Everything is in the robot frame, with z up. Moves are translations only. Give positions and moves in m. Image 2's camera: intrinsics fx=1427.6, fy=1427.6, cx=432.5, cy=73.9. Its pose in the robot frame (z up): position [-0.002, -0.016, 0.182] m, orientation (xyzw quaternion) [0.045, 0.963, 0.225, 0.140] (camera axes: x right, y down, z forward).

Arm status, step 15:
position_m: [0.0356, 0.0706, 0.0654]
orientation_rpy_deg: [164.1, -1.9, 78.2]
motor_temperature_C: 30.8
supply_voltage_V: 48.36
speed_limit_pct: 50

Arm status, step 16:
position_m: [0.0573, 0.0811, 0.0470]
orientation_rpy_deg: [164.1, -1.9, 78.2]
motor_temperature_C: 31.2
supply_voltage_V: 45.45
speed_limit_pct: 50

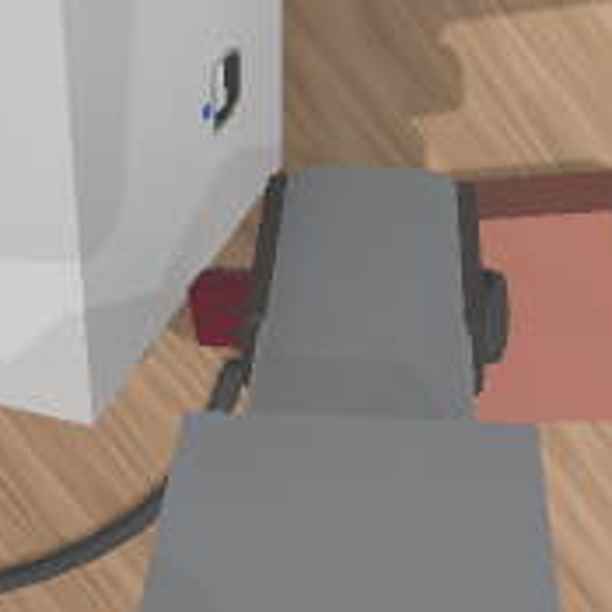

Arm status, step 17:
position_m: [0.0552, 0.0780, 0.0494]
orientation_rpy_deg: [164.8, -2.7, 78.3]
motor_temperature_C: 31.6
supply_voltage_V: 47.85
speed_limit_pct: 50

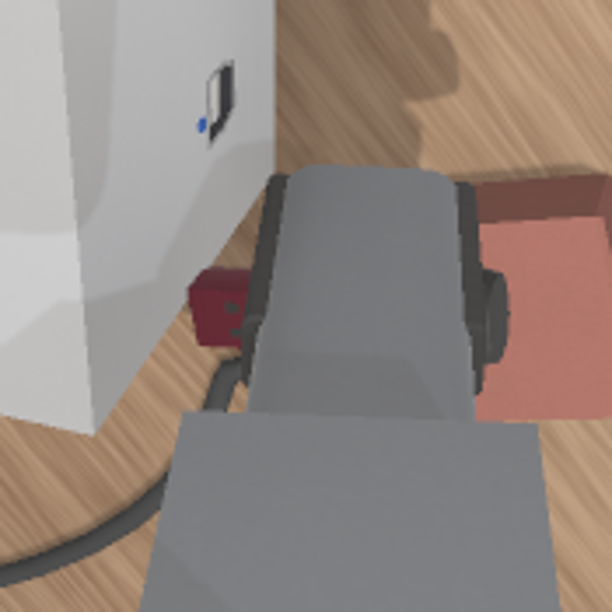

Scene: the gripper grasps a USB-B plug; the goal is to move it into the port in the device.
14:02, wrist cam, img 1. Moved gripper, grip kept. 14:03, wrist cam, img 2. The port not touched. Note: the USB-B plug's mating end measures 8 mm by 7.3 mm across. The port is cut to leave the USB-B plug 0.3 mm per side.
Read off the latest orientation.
[164.8, -2.7, 78.3]

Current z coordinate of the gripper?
0.0494
